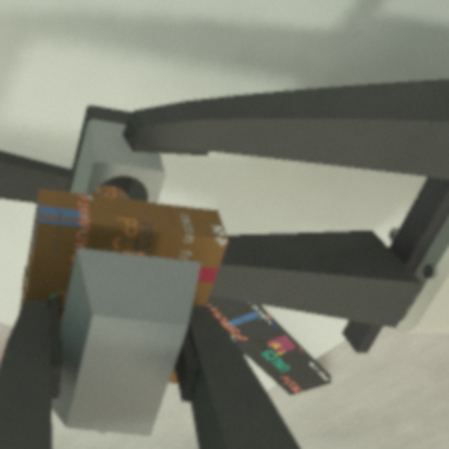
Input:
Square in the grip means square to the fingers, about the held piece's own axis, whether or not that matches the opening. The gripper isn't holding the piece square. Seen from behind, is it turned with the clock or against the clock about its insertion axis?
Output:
It's turned with the clock.
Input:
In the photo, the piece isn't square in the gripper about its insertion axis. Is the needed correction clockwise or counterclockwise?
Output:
Counterclockwise
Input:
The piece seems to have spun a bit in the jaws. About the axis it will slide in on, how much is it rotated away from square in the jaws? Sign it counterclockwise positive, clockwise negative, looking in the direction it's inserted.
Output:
-6°
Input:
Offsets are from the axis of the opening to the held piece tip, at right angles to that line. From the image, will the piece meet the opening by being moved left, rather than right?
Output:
No
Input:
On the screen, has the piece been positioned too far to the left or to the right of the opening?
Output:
It has been positioned too far to the left.
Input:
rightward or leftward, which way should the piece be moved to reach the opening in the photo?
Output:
rightward
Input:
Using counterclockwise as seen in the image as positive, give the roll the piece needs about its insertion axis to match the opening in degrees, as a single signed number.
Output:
-3
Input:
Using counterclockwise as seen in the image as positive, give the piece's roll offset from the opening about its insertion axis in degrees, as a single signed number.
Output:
3
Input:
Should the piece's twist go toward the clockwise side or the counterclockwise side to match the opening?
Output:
clockwise
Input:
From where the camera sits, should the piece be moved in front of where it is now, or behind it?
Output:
behind
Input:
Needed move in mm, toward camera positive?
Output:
-3.9 mm
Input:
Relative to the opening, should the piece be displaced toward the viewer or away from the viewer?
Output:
Away from the viewer
